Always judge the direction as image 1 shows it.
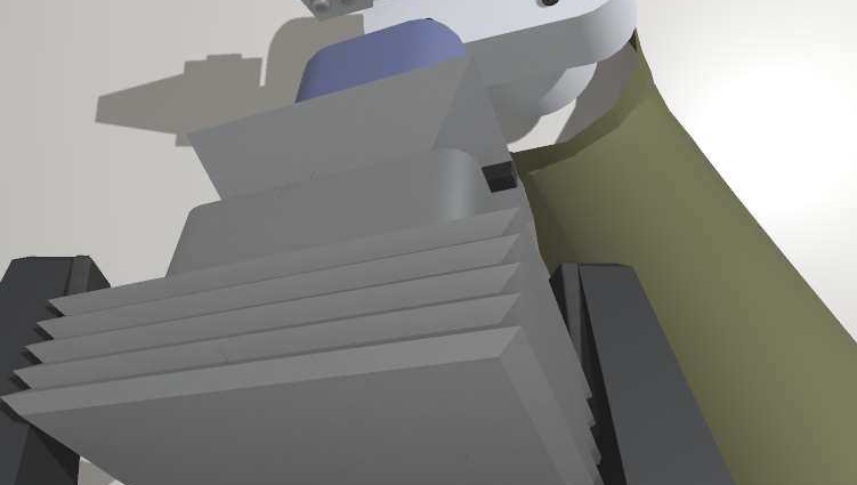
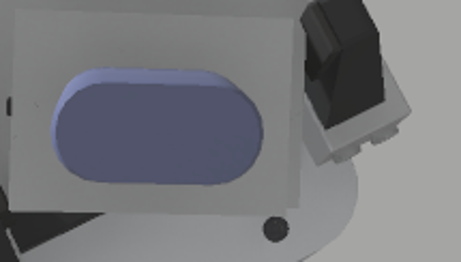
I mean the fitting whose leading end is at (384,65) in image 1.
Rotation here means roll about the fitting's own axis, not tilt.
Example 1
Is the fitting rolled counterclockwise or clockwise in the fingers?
Counterclockwise
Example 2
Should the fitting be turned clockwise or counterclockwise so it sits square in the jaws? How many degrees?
26.3 degrees clockwise
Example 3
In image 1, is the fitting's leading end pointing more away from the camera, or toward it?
Away
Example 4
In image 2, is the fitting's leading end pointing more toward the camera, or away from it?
Toward
